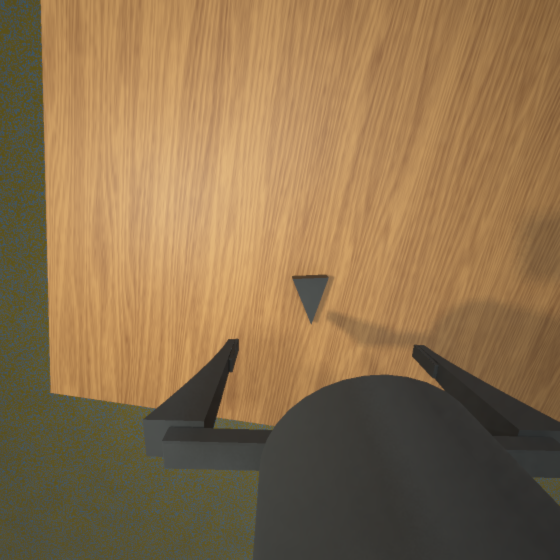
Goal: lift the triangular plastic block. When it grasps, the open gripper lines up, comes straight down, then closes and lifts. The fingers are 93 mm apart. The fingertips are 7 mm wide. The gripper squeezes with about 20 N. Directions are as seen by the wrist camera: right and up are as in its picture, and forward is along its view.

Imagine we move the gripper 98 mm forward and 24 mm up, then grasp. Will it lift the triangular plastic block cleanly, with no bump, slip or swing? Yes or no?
No

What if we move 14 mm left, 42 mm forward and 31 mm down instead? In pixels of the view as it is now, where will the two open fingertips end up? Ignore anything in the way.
[227, 374] and [362, 378]

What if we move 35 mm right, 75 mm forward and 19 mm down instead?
[296, 345] and [410, 349]

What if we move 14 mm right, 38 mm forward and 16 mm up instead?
[268, 307] and [405, 312]

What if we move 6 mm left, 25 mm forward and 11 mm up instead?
[235, 317] and [384, 322]
